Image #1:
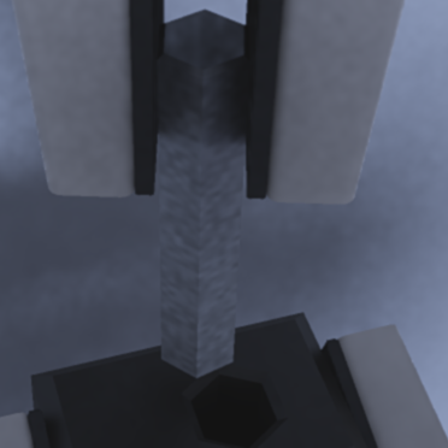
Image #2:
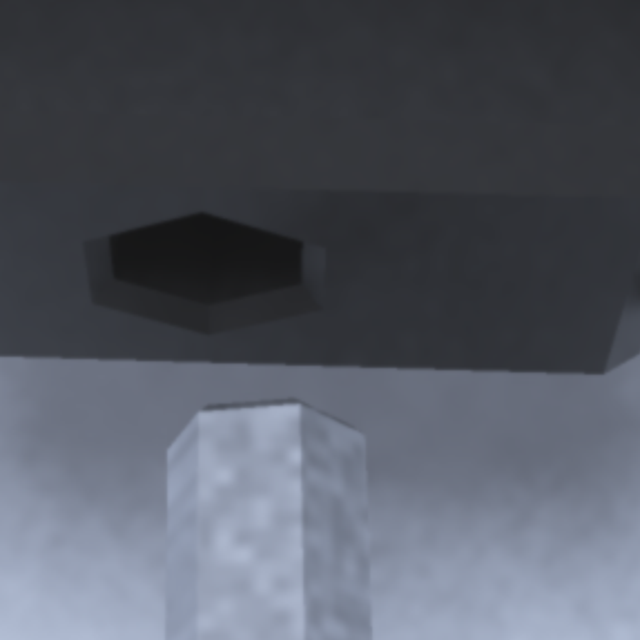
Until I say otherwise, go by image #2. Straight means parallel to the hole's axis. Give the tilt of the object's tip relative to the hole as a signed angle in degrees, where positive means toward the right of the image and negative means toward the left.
-2°
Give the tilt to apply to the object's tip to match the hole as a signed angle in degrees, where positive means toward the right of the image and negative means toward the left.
+2°
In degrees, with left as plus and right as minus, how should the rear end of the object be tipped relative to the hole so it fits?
+2°
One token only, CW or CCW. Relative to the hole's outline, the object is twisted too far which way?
CW
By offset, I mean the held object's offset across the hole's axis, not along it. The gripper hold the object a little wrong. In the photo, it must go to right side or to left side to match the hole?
Left side
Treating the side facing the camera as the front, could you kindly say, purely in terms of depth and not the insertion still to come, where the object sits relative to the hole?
Behind it
